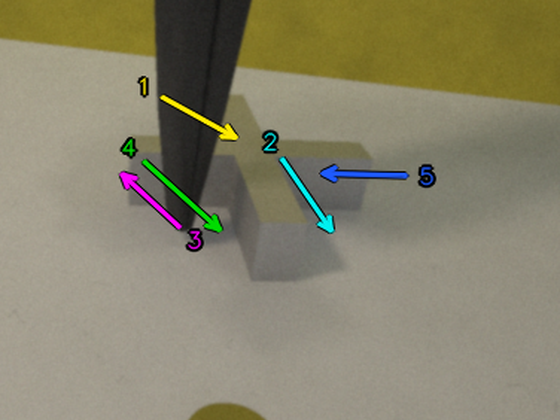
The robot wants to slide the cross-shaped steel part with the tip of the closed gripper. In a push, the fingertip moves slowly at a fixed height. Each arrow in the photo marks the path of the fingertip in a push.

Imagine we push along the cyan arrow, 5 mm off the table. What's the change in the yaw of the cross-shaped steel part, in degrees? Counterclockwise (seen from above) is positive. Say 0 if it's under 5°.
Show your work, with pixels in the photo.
The push goes from [282, 159] to [331, 230].
In the photo, it goes mostly down.
The center of mass is at [246, 173]. Projected to the push's height, it's at [244, 188].
The push's line passes right of the center of mass.
Pushing down, right of the center of mass, turns it clockwise.
Answer: -41
